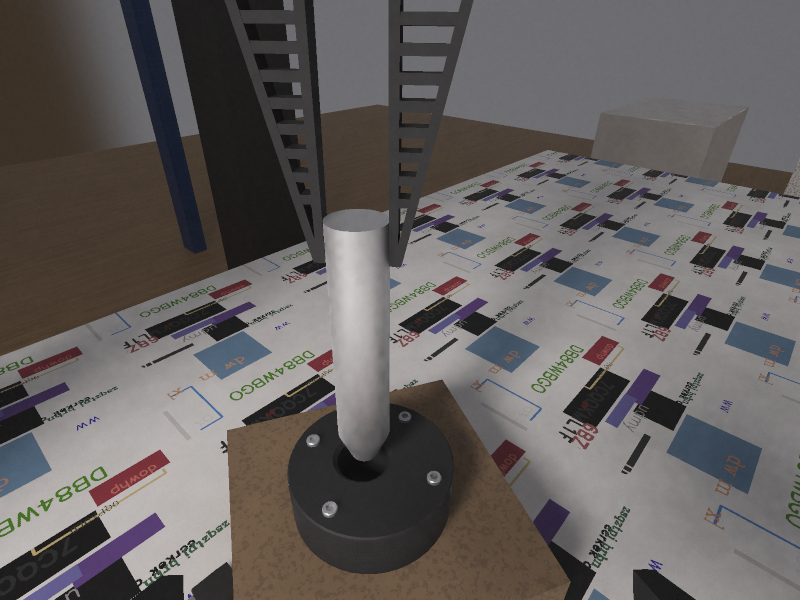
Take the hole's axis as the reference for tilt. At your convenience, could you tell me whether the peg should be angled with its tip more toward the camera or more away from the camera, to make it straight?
Away
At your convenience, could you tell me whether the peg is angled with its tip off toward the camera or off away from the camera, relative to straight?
Toward
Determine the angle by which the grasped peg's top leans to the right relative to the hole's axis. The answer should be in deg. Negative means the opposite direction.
1
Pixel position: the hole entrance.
(362, 456)
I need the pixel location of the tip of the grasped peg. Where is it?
(364, 450)
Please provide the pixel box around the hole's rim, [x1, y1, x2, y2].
[337, 436, 388, 478]
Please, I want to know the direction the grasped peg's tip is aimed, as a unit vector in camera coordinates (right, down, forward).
[-0.01, 0.87, 0.49]
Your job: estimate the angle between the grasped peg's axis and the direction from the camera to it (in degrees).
42 deg
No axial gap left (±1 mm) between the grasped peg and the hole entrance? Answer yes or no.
No
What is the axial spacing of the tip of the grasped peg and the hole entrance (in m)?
0.004 m
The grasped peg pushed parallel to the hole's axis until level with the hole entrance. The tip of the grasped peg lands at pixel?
(365, 456)
